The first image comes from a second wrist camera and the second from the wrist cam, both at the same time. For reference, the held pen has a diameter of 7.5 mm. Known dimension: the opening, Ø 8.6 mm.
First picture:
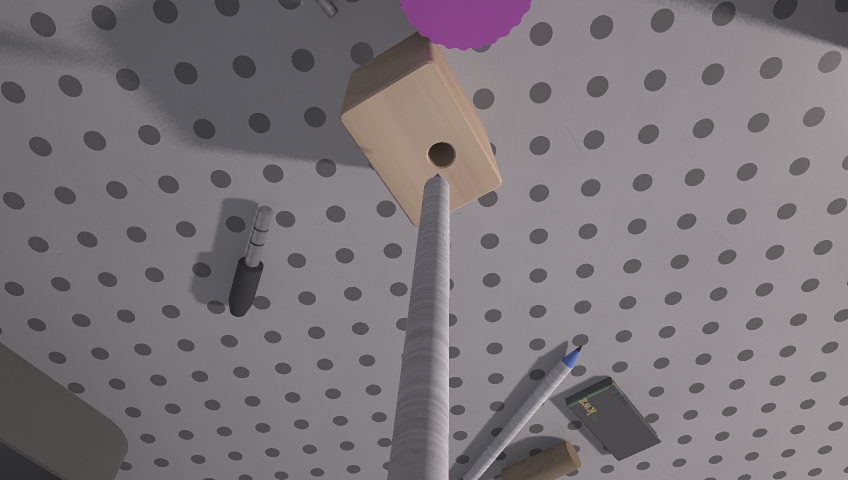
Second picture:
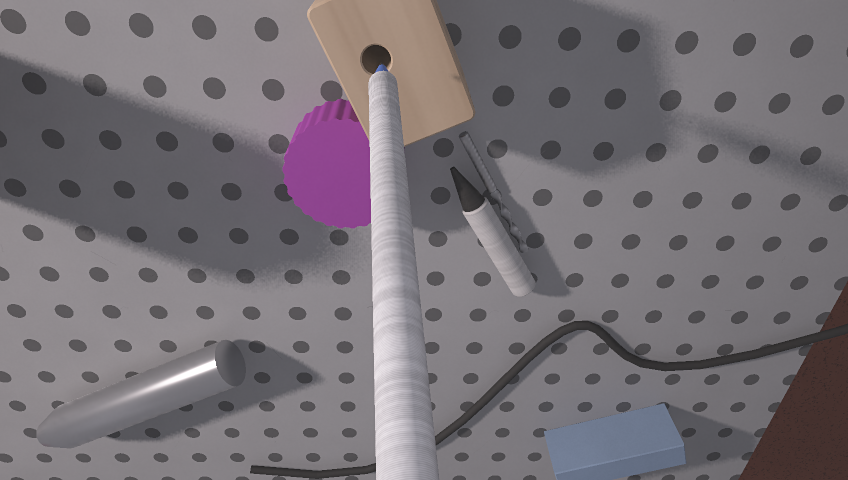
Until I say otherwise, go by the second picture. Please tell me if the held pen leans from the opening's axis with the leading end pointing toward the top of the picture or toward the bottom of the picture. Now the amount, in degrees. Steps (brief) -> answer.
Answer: Leading end at (381, 63)
50 mm back along its center line: (387, 162)
If it were straight, that would be at (373, 132)
The difference has a component of 32.2 px toward the bottom of the picture
At about 4.52 px/mm, that's 32.2 / 4.52 = 7.1 mm
Its rear end leans asin(7.1 / 50) = 8° that way, so its leading end points toward the top of the picture
Final answer: up, 8°

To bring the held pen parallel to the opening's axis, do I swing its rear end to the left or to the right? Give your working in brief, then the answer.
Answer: Leading end at (381, 63)
50 mm back along its center line: (387, 162)
If it were straight, that would be at (373, 132)
The difference has a component of 12.9 px to the right
At about 4.86 px/mm, that's 12.9 / 4.86 = 2.7 mm
Its rear end leans asin(2.7 / 50) = 3° that way, so its leading end points to the left
Final answer: left

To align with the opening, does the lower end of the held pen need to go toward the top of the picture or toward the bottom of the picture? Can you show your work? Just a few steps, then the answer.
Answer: Leading end at (381, 63), opening at (376, 60)
Gap along the axis ≈ 10.0 mm
Pushed straight in, it lands at (382, 54)
Its miss has a component of 6.3 px toward the top of the picture
Scale that way ≈ 3.48 px/mm
Offset = 6.3 / 3.48 = 1.8 mm
Final answer: down

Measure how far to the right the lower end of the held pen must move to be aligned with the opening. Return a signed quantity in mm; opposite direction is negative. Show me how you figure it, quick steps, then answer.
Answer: Leading end at (381, 63), opening at (376, 60)
Gap along the axis ≈ 10.0 mm
Pushed straight in, it lands at (382, 54)
Its miss has a component of 6.6 px to the right
Scale that way ≈ 3.43 px/mm
Offset = 6.6 / 3.43 = 1.9 mm
Final answer: -1.9
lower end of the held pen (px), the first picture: (437, 174)
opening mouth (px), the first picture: (441, 155)
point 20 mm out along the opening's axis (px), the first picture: (445, 183)
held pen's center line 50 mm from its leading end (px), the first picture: (433, 243)
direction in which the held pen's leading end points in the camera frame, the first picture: [0.04, -0.42, 0.91]
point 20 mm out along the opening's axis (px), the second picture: (373, 81)
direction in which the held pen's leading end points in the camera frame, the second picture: [-0.08, -0.65, 0.75]
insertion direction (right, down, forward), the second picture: [-0.03, -0.54, 0.84]
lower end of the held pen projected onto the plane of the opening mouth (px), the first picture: (436, 161)

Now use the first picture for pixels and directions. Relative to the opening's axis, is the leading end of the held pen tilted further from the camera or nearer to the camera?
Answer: further

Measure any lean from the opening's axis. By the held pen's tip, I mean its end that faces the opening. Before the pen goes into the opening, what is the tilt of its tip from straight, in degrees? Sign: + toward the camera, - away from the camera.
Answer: -8°
